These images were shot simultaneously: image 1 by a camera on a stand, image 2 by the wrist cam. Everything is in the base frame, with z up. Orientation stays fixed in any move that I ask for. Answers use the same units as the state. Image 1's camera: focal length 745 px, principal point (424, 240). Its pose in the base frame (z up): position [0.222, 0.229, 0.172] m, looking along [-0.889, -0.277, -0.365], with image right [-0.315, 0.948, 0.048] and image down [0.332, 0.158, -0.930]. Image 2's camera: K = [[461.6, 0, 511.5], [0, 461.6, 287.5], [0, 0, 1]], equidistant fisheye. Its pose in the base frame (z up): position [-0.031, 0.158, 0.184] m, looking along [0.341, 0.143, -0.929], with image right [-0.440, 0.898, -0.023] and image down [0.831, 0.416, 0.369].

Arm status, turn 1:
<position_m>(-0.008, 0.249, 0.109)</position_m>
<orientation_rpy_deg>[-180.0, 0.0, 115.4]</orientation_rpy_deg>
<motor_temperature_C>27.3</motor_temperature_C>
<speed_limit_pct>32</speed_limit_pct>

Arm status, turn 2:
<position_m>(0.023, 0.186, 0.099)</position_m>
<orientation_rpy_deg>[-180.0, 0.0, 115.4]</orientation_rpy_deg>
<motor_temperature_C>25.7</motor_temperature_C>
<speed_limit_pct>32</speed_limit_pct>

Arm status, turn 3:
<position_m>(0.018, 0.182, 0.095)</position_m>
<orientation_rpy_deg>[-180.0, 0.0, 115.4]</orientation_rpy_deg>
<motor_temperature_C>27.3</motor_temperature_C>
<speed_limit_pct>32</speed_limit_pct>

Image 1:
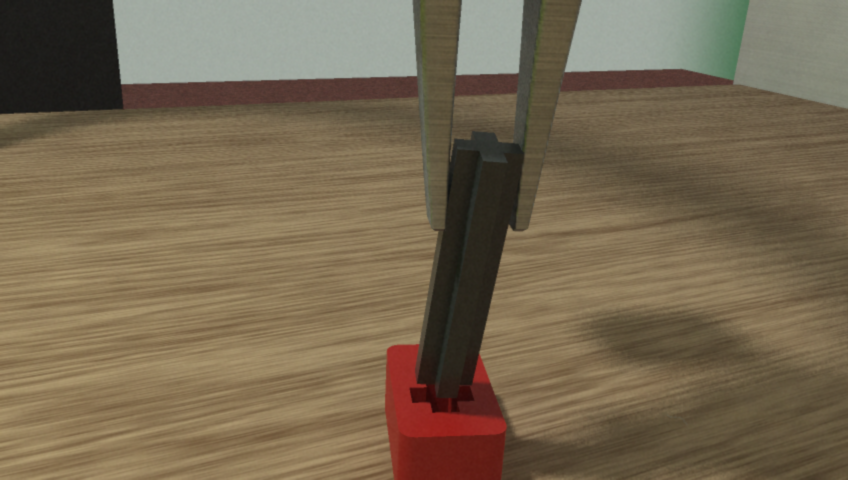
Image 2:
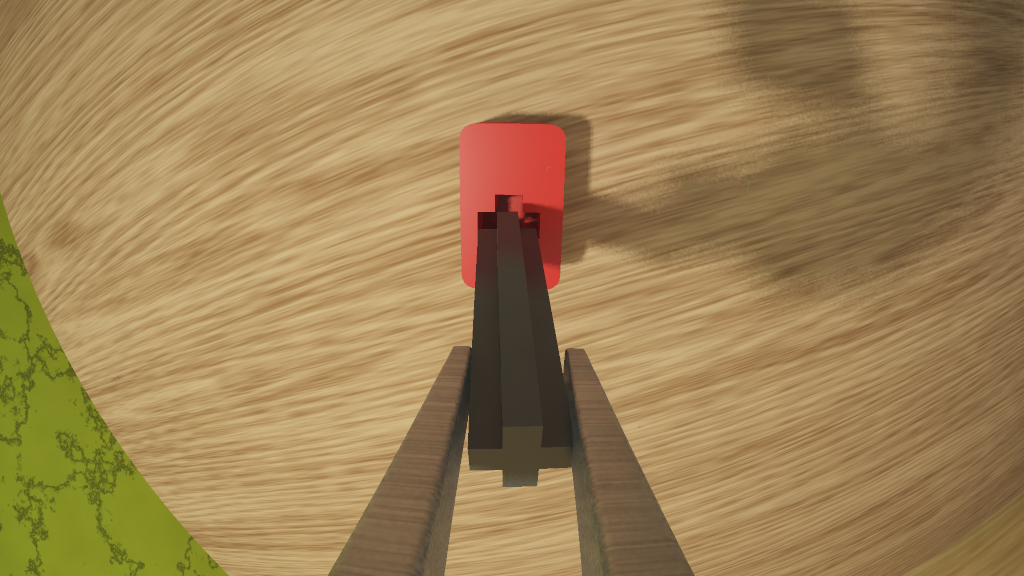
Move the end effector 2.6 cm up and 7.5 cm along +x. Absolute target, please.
(0.093, 0.182, 0.121)
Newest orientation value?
[-180.0, 0.0, 115.4]
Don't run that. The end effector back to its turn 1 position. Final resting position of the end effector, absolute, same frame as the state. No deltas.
(-0.008, 0.249, 0.109)
